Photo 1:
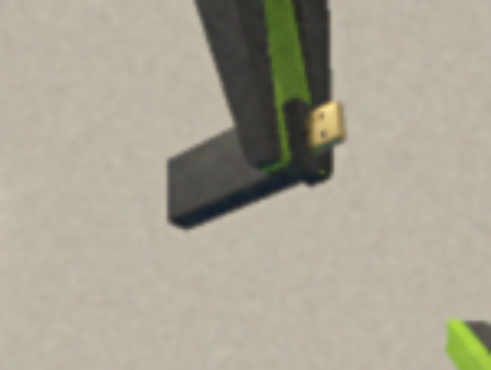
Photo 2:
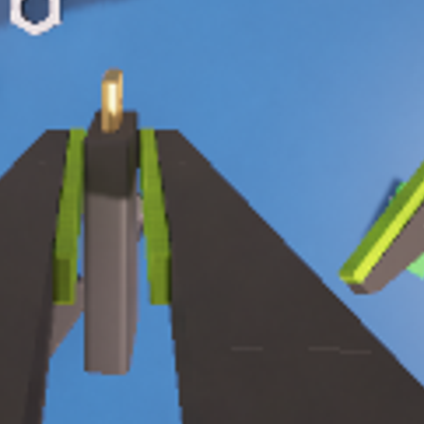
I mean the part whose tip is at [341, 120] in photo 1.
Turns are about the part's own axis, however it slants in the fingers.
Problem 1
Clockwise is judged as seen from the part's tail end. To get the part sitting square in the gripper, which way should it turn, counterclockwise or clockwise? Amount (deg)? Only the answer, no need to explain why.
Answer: Clockwise, 7°
